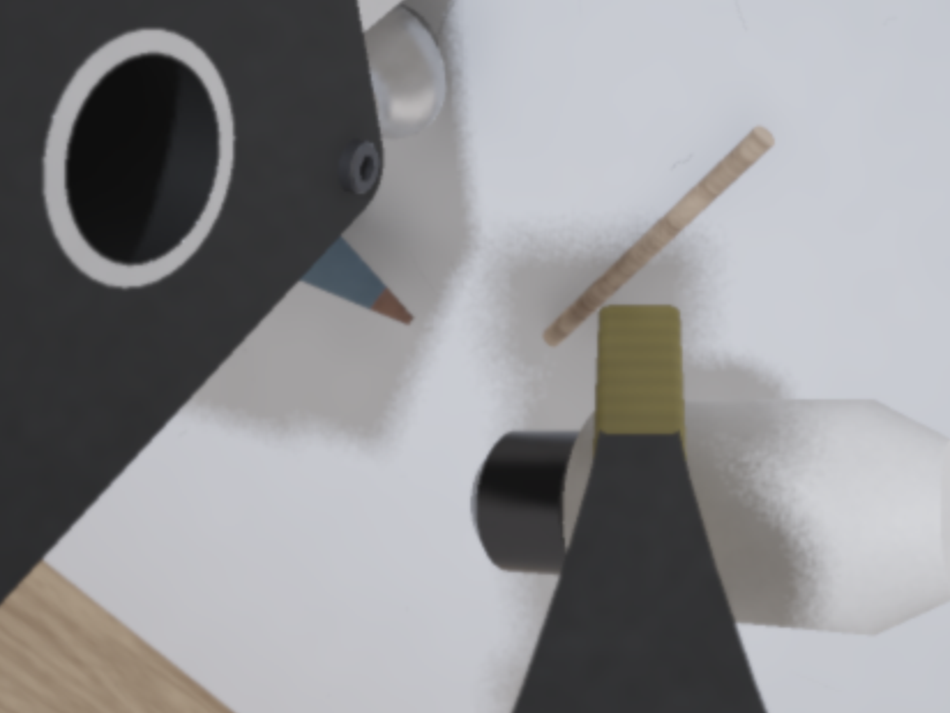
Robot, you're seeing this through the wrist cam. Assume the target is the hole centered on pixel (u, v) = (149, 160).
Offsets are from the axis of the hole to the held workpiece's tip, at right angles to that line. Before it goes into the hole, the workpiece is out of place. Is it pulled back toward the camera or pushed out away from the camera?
Pushed out

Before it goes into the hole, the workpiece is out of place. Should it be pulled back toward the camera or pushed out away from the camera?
Pulled back

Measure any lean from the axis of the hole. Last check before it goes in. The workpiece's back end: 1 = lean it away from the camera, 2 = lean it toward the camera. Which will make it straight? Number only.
1

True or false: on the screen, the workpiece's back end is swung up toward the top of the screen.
True

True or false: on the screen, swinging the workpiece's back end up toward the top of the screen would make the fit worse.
True

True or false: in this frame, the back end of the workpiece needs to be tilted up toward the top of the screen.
False

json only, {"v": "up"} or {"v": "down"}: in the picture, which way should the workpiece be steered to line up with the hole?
{"v": "up"}

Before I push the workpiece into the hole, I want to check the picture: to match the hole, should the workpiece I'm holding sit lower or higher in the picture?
higher

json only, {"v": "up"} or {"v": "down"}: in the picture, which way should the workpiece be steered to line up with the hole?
{"v": "up"}
